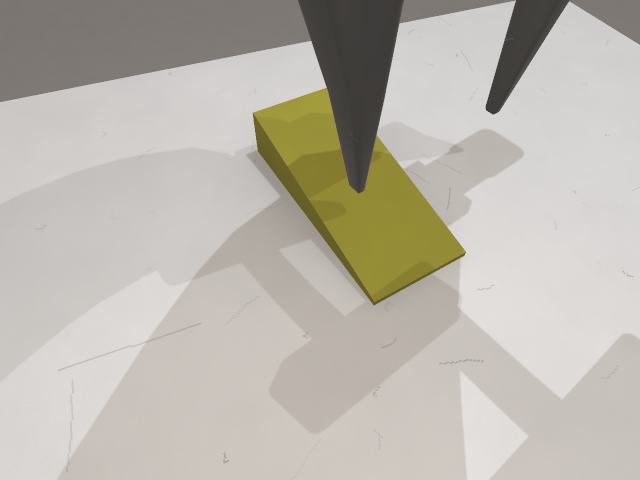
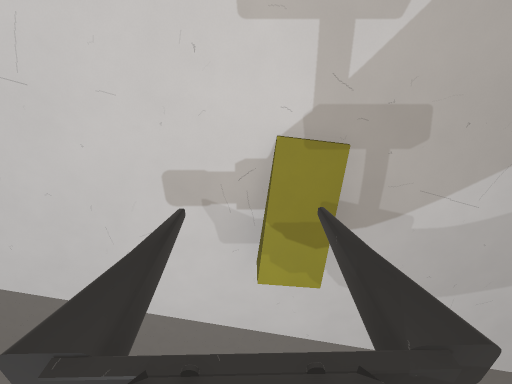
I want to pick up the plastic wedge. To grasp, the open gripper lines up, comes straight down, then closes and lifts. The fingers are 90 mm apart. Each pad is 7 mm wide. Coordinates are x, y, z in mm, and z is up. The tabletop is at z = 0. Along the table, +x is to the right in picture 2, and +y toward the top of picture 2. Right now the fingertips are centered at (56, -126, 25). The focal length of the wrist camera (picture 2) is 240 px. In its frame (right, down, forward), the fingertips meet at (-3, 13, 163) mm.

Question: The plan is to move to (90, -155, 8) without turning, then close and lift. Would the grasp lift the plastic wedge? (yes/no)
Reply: yes
